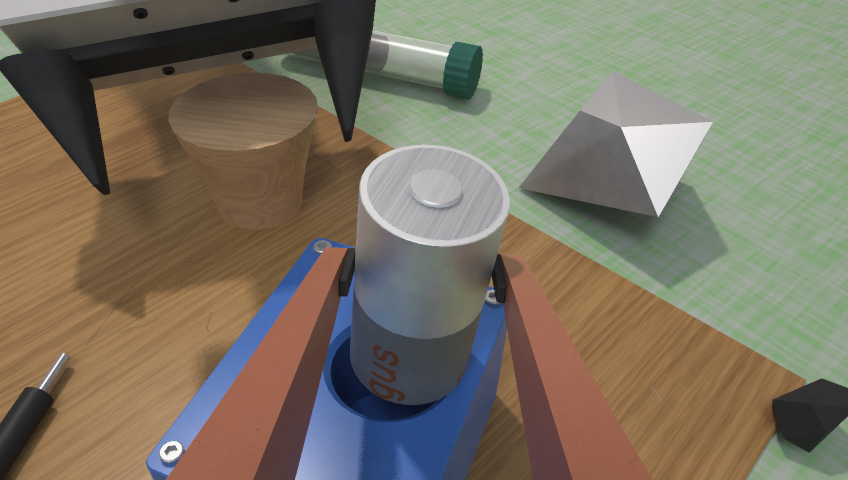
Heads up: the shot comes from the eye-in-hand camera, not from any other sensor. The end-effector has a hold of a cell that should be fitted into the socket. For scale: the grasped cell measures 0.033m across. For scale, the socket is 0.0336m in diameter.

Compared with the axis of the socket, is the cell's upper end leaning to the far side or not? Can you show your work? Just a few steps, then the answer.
Leading end at (408, 354)
50 mm back along its center line: (429, 226)
If it were straight, that would be at (411, 218)
The difference has a component of 7.7 px to the near side
At about 2.85 px/mm, that's 7.7 / 2.85 = 2.7 mm
Its upper end leans asin(2.7 / 50) = 3° that way, so its leading end points to the far side
Answer: No
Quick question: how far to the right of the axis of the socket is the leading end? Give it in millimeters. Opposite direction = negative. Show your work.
Leading end at (408, 354), socket at (390, 364)
Gap along the axis ≈ 2.8 mm
Pushed straight in, it lands at (408, 360)
Its miss has a component of 18.6 px right
Scale that way ≈ 3.55 px/mm
Offset = 18.6 / 3.55 = 5.2 mm
Answer: 5.2
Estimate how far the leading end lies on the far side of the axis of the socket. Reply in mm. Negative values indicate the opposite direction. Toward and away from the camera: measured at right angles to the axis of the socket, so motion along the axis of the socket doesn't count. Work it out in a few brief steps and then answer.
Leading end at (408, 354), socket at (390, 364)
Gap along the axis ≈ 2.8 mm
Pushed straight in, it lands at (408, 360)
Its miss has a component of 4.3 px to the far side
Scale that way ≈ 2.85 px/mm
Offset = 4.3 / 2.85 = 1.5 mm
Answer: 1.5
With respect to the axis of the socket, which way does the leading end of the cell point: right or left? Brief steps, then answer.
Leading end at (408, 354)
50 mm back along its center line: (429, 226)
If it were straight, that would be at (411, 218)
The difference has a component of 17.6 px right
At about 4.36 px/mm, that's 17.6 / 4.36 = 4.0 mm
Its upper end leans asin(4.0 / 50) = 5° that way, so its leading end points left
Answer: Left
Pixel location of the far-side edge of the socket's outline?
(390, 319)
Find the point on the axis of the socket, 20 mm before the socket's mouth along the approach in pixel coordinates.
(389, 317)
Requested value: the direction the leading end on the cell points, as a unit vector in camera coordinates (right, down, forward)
[-0.11, 0.69, 0.71]
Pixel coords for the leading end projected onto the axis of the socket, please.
(390, 358)
